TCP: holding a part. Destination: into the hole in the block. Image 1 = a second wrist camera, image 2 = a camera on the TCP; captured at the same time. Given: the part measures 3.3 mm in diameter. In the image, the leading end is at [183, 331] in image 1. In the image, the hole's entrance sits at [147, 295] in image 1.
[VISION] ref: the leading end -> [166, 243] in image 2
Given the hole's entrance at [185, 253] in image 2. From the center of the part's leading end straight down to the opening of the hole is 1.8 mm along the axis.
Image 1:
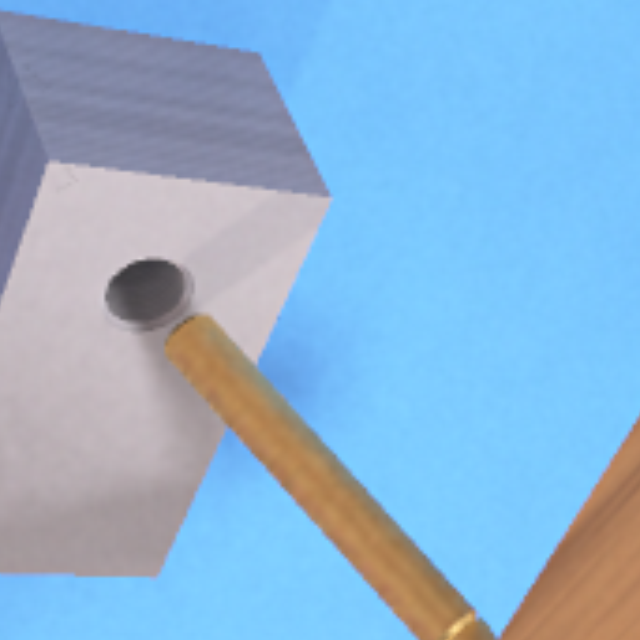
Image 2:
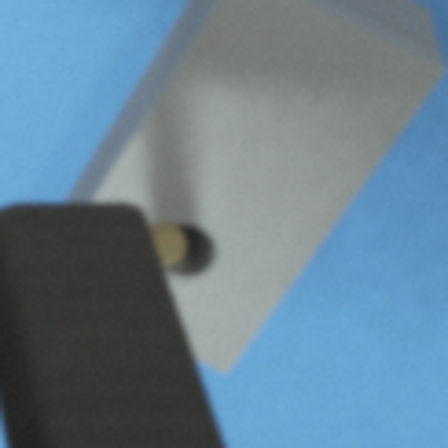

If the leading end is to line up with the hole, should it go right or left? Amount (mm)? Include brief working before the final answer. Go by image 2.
Leading end at [166, 243], hole at [185, 253]
Gap along the axis ≈ 1.8 mm
Pushed straight in, it lands at [168, 233]
Its miss has a component of 19.1 px left
Scale that way ≈ 13.28 px/mm
Offset = 19.1 / 13.28 = 1.4 mm
So: right, 1.4 mm
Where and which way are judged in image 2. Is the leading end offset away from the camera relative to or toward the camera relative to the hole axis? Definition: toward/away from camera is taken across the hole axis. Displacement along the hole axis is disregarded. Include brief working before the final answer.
Image 2: leading end at [166, 243], hole at [185, 253]
Image 1: leading end at [183, 331], hole at [147, 295]
Let g be the gap along the axis, d the offset away from image 2's camera, and s the offset to the right in image 2
s ≈ -1.4 mm
In image 2 it looks -0.6 mm out along the axis: 0.46 g + 0.89 d + 0.01 s = -0.6
In image 1 it looks 2.5 mm out along the axis: 0.69 g - 0.71 d - 0.13 s = 2.5
Solving: g = 1.8 mm, d = -1.6 mm
So: toward
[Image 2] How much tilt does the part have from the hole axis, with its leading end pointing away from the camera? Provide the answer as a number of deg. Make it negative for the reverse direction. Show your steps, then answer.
Leading end at [166, 243]
10 mm back along its center line: [110, 251]
If it were straight, that would be at [160, 305]
The difference has a component of 39.1 px toward the camera
At about 12.11 px/mm, that's 39.1 / 12.11 = 3.2 mm
Its tail end leans asin(3.2 / 10) = 19° that way, so its leading end points away from the camera
So: +19
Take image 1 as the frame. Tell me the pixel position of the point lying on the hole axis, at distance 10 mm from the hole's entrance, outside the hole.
[197, 420]
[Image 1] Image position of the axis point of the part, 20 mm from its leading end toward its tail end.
[423, 598]
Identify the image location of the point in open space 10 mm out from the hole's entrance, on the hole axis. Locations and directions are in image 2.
[179, 315]
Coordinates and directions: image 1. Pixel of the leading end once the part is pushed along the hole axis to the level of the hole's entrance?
[175, 310]
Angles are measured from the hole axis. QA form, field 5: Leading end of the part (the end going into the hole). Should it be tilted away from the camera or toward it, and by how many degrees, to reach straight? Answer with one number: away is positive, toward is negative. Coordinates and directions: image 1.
24°
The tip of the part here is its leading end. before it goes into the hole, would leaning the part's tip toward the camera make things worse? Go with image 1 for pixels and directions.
yes
